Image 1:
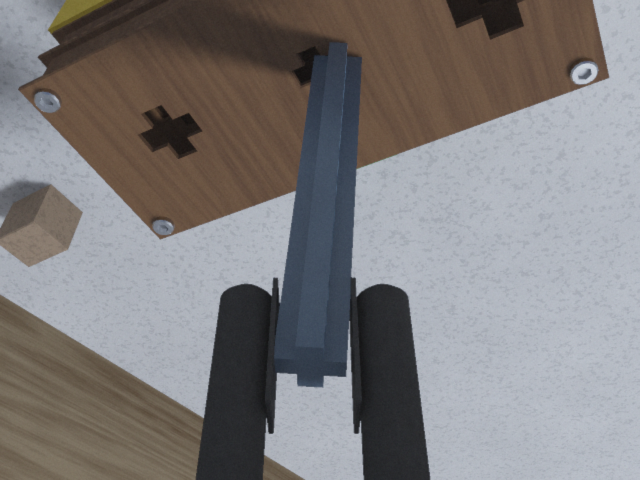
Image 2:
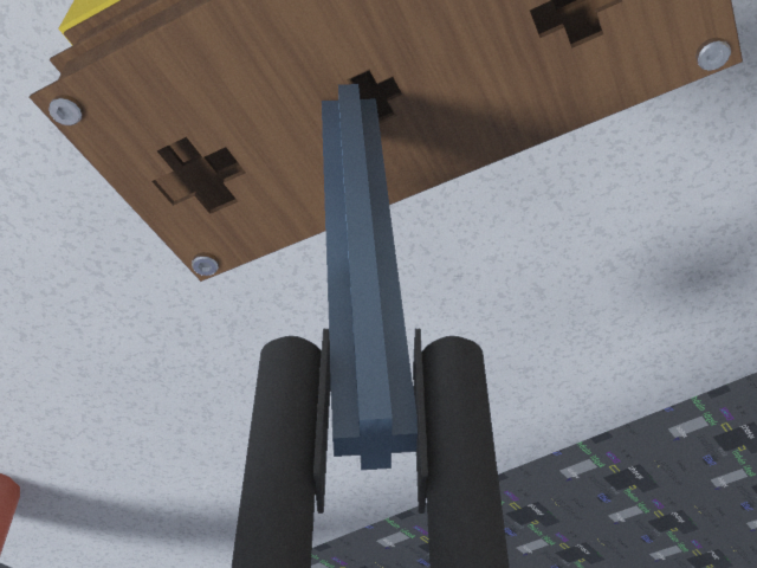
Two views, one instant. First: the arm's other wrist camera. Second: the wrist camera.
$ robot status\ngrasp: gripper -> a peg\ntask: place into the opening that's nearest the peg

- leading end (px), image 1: (338, 63)
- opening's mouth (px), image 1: (317, 70)
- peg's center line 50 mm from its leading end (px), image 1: (324, 208)
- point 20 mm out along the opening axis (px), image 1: (314, 118)
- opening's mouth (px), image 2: (372, 98)
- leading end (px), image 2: (348, 108)
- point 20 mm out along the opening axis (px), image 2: (374, 153)
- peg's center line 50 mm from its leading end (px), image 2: (361, 266)
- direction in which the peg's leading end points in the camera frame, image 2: [-0.07, -0.68, 0.73]
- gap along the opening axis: 0.4 mm
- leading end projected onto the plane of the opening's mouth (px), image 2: (348, 107)
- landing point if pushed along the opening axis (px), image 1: (338, 62)
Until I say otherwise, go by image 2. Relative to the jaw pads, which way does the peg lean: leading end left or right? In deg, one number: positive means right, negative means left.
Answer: -4
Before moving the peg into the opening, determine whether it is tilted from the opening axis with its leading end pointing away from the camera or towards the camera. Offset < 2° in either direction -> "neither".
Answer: neither
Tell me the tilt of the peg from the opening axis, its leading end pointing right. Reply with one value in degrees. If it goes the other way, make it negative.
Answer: -2
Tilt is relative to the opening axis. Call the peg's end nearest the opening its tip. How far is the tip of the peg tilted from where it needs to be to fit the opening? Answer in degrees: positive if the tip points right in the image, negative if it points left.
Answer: -2°
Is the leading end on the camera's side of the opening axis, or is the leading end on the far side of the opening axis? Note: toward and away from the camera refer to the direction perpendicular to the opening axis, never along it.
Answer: far side
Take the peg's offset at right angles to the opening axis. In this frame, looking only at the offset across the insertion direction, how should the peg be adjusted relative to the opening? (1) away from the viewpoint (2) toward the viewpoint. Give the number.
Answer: 2
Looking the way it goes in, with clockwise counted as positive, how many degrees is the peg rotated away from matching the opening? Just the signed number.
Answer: +26
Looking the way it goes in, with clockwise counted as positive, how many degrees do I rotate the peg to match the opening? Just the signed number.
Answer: -26
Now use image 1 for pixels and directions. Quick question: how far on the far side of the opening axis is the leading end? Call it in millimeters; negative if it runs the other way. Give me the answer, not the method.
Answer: -2.3
